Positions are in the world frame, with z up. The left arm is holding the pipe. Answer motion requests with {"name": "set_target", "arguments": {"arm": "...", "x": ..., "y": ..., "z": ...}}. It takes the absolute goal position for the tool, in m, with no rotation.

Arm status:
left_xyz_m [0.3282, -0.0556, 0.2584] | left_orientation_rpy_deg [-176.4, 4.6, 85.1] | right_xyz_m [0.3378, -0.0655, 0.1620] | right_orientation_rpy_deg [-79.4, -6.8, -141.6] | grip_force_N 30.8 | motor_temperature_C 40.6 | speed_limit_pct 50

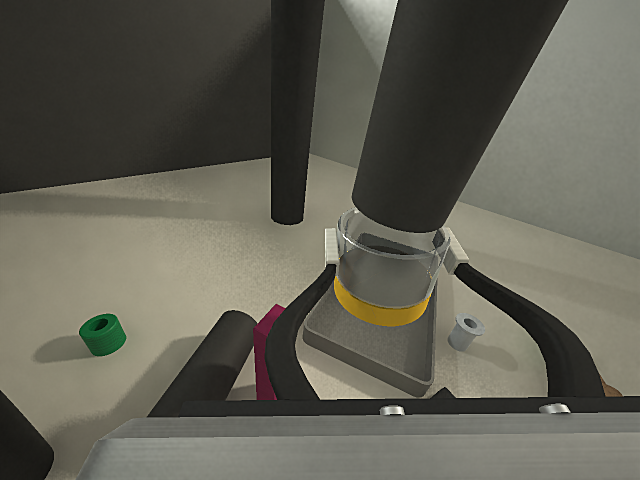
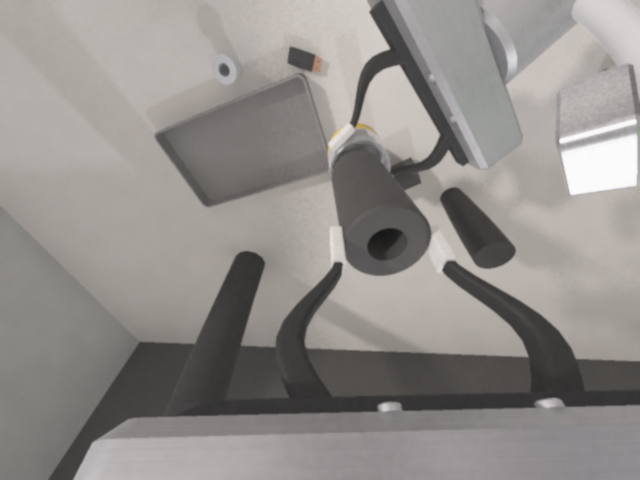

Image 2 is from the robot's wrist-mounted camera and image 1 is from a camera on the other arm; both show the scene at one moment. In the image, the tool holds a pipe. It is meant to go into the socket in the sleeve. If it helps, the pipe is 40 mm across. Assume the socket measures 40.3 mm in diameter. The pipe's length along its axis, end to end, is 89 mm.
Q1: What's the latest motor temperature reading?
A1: 40.6 C
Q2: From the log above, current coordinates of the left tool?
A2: [0.3282, -0.0556, 0.2584]
